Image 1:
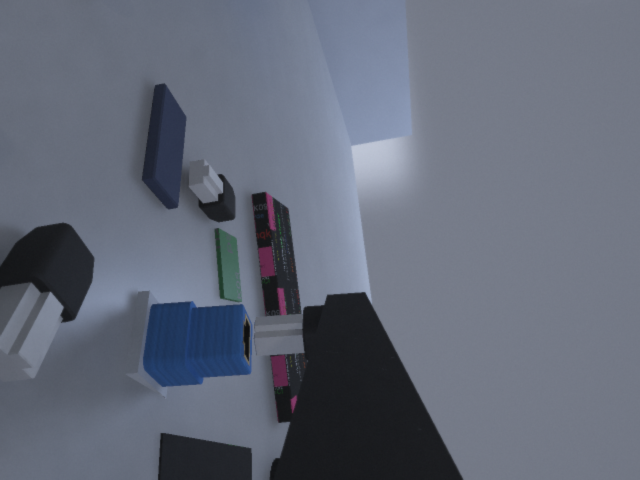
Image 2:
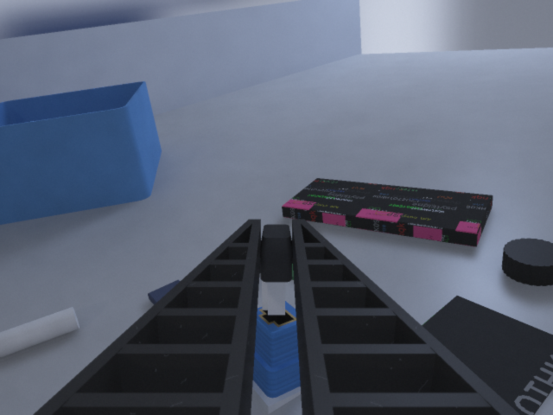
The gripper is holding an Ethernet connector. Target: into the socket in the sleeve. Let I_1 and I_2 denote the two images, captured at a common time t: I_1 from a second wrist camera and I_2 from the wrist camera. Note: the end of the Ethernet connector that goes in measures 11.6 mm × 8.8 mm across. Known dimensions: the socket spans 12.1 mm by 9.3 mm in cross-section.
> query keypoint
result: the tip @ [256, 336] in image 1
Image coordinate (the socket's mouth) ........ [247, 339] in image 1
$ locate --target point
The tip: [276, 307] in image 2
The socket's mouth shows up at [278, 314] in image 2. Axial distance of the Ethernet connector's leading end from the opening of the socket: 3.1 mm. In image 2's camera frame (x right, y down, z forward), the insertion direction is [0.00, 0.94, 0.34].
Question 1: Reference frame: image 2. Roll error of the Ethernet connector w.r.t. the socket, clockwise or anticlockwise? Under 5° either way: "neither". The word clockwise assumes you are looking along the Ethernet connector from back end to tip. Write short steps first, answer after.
Across its tip, its midline runs from [265, 307] to [287, 307]
Matched to the socket, that would run from [266, 310] to [285, 303]
So it's rolled about 33° clockwise
Final answer: Clockwise
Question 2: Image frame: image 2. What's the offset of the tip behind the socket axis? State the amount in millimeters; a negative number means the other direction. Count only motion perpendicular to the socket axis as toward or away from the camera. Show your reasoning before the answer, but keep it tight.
Image 2: tip at [276, 307], socket at [278, 314]
Image 1: tip at [256, 336], socket at [247, 339]
Let g be the gap along the axis, d the offset away from image 2's camera, and s the offset to the right in image 2
s ≈ -0.6 mm
In image 2 it looks 2.9 mm out along the axis: 0.84 g + 0.55 d = 2.9
In image 1 it looks -0.8 mm across the axis (down is positive): -0.57 d + 0.82 s = -0.8
Solving: g = 3.1 mm, d = 0.5 mm
Final answer: 0.5
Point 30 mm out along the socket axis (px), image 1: [342, 333]
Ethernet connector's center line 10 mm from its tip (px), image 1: [288, 334]
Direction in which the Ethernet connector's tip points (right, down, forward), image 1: [-1.00, 0.07, 0.03]
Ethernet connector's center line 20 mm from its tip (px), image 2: [276, 260]
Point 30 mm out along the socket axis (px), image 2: [278, 244]
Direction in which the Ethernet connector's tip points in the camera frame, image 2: [0.00, 0.94, 0.34]
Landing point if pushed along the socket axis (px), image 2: [276, 313]
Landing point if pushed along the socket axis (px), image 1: [247, 336]
